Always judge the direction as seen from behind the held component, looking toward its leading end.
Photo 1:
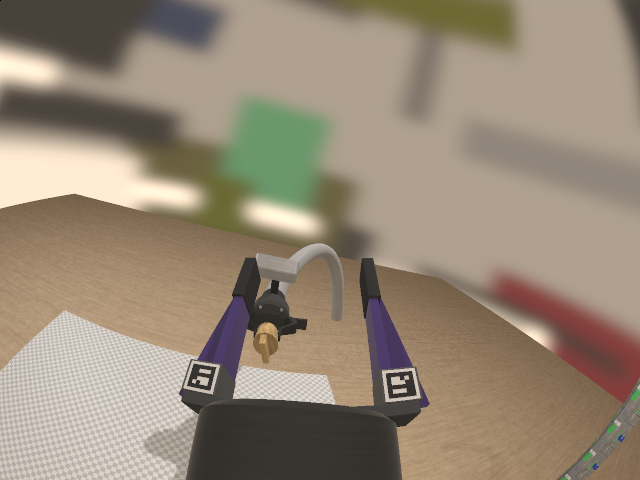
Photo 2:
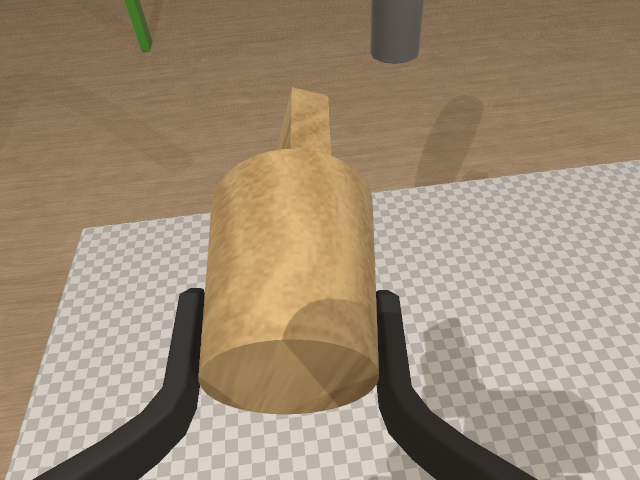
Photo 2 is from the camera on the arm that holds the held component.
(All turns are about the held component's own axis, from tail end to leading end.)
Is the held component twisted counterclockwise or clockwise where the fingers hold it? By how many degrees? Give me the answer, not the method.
12° clockwise
